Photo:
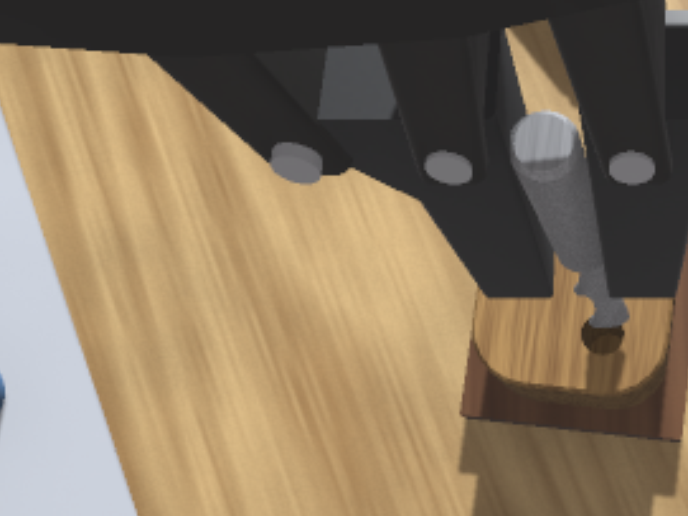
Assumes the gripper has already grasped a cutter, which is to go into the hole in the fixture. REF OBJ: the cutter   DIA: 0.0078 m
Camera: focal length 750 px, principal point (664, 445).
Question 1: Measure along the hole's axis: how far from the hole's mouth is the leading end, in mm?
3.0 mm
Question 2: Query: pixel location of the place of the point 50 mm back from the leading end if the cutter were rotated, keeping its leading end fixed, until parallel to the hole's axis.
(580, 210)
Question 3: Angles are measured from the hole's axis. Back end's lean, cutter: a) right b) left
b
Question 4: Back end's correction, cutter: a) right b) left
a
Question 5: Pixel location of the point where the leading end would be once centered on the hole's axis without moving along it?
(601, 330)
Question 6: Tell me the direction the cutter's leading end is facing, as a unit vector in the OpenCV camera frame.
[0.03, 0.11, 0.99]
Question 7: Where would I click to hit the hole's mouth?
(602, 334)
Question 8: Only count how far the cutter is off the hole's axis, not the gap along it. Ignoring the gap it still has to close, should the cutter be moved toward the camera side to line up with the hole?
Yes
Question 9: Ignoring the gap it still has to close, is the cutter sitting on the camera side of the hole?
No
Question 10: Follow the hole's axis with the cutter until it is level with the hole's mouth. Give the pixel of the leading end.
(610, 322)
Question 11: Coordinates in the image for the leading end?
(609, 318)
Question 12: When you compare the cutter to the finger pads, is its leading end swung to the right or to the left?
Right
